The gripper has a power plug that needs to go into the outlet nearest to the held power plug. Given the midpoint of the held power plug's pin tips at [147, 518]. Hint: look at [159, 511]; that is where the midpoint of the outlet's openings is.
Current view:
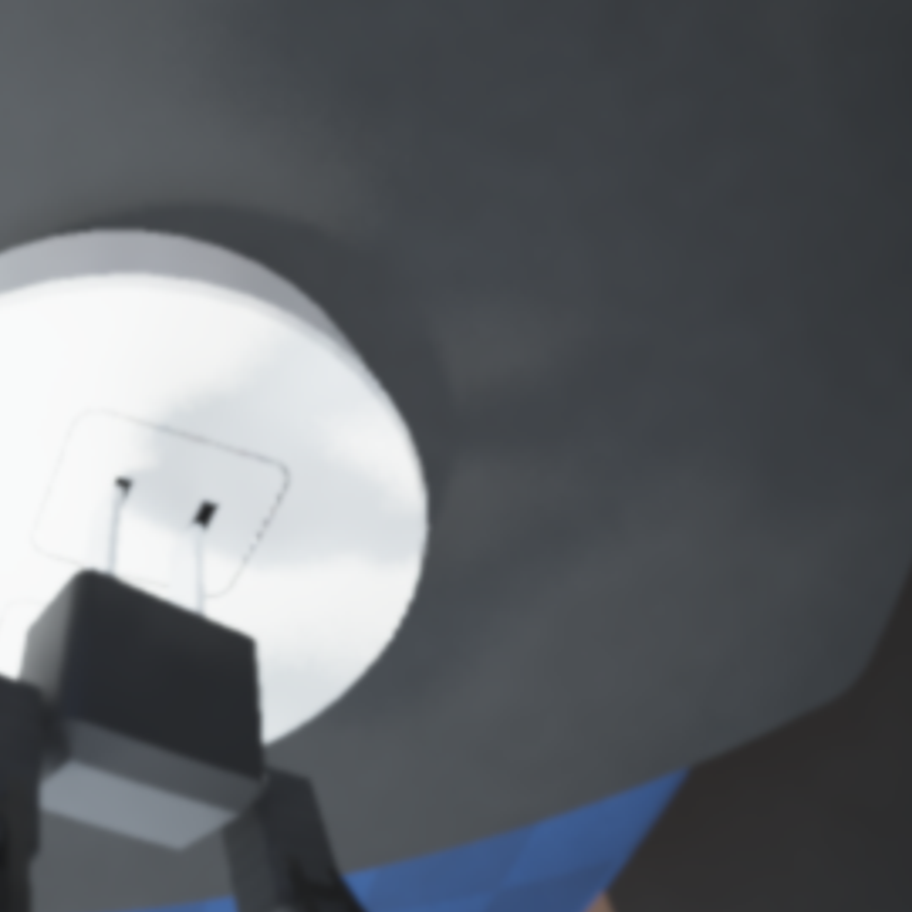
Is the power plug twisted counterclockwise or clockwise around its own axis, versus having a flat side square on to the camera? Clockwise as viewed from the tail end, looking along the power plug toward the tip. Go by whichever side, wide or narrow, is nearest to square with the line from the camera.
clockwise

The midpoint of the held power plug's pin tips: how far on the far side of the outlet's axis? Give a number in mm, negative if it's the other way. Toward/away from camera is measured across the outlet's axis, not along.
-0.5

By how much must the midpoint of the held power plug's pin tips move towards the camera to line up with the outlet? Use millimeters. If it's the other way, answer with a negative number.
-0.5

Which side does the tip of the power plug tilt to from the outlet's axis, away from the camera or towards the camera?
towards

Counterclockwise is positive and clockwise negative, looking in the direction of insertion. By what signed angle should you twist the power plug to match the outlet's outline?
+11°

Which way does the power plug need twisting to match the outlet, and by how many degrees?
Counterclockwise, 11°

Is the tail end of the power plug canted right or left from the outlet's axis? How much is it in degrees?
left, 6°

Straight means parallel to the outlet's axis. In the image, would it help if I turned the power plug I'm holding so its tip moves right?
No
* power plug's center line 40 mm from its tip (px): [132, 781]
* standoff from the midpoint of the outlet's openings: 2.2 mm
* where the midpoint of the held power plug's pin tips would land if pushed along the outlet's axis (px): [146, 509]
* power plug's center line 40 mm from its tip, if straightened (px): [168, 753]
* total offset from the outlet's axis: 1.8 mm
